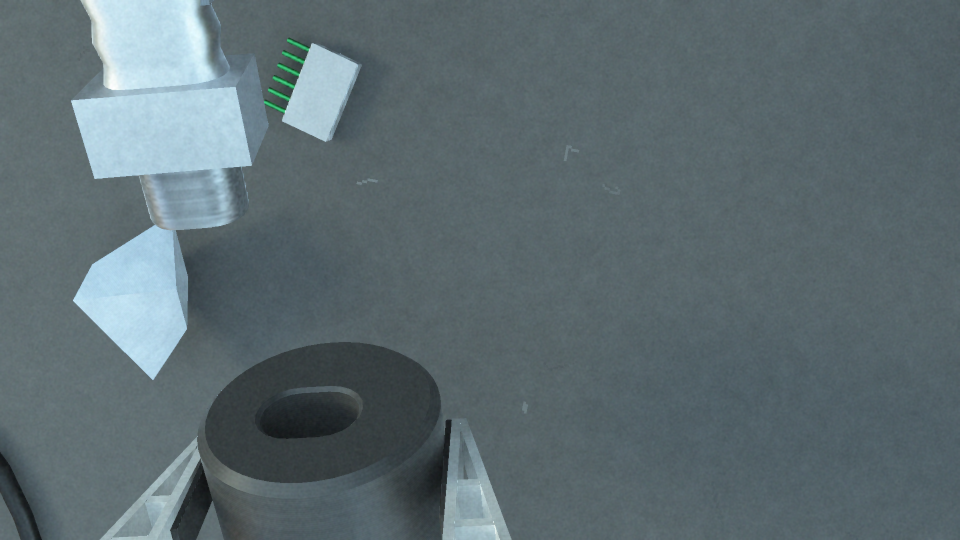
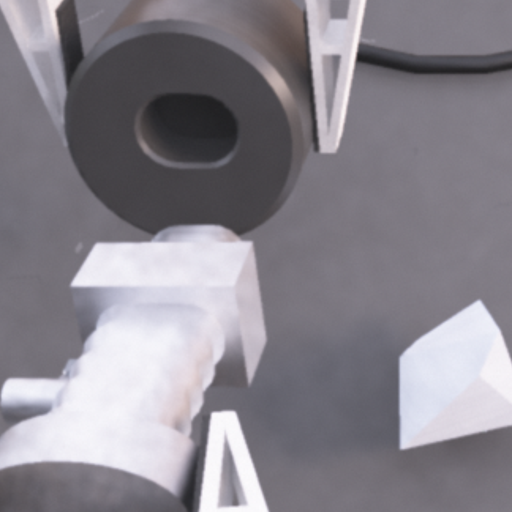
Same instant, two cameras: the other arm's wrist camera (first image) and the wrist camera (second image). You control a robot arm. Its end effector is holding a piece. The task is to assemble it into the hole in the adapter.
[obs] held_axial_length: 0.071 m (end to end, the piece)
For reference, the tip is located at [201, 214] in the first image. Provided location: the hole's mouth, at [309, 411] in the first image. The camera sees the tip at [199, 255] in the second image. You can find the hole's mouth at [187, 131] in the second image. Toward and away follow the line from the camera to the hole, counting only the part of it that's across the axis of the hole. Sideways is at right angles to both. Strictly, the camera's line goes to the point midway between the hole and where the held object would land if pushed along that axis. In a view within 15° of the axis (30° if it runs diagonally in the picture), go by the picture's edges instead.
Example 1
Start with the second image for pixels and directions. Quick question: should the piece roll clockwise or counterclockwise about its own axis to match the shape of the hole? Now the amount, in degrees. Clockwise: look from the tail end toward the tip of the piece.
3 degrees clockwise
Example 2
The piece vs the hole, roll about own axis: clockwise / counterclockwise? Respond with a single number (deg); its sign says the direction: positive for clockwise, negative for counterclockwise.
-3
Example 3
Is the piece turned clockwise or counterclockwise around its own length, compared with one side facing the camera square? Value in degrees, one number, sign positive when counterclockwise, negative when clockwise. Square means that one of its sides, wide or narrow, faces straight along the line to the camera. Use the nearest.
30
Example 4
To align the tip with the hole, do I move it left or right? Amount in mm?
13 mm left
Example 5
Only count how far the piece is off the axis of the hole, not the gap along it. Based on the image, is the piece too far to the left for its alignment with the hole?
No
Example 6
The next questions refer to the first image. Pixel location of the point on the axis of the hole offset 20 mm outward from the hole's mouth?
[292, 331]
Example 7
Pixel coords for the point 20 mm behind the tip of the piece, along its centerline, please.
[176, 112]
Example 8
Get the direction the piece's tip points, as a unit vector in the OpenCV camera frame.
[0.07, 0.87, 0.49]
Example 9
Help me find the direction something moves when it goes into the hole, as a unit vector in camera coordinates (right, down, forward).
[0.07, 0.87, 0.49]
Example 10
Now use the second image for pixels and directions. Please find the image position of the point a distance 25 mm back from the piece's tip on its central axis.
[163, 331]
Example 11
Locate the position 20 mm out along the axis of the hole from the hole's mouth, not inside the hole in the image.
[162, 174]
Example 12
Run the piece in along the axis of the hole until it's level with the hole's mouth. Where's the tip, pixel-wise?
[252, 145]
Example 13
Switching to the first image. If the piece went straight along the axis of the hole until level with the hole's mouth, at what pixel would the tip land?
[248, 406]
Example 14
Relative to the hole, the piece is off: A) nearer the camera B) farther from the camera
B
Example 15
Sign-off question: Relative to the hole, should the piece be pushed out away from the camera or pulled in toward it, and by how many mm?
In toward the camera, 7 mm
